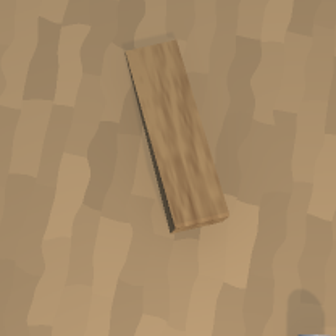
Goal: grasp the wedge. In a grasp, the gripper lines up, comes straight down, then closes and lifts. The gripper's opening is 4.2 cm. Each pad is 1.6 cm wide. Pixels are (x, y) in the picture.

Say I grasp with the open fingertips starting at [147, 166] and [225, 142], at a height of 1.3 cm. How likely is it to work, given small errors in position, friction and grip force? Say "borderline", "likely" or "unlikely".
likely
